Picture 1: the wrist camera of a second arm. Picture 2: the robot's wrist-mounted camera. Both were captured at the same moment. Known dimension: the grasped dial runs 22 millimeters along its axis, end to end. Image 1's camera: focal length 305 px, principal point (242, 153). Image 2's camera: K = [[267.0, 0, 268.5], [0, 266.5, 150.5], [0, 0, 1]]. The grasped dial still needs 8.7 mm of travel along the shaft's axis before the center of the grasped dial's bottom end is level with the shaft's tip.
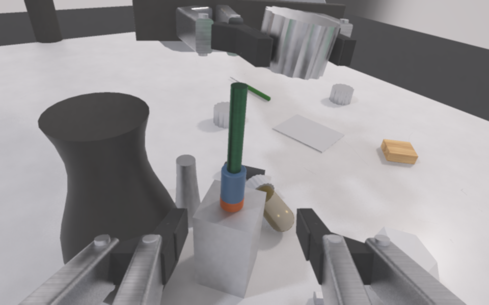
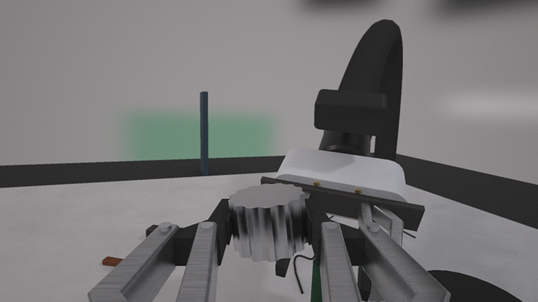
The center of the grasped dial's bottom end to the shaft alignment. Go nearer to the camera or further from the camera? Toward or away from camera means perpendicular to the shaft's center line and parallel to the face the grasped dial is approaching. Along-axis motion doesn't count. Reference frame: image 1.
nearer
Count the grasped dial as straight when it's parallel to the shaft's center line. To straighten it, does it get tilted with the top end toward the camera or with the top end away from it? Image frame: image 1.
Top toward
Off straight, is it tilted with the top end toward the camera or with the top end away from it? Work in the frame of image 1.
Top away
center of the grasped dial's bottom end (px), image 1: (288, 66)
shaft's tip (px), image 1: (239, 85)
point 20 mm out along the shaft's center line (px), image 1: (242, 41)
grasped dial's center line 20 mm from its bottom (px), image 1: (301, 20)
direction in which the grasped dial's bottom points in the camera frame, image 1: [-0.19, 0.82, 0.54]
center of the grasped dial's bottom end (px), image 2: (271, 241)
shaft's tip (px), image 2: (322, 262)
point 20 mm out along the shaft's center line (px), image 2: (325, 220)
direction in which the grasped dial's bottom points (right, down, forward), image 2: [0.10, 0.98, 0.16]
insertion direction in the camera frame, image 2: [-0.03, 0.99, 0.16]
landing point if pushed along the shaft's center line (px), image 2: (270, 259)
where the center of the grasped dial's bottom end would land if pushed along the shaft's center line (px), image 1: (285, 83)
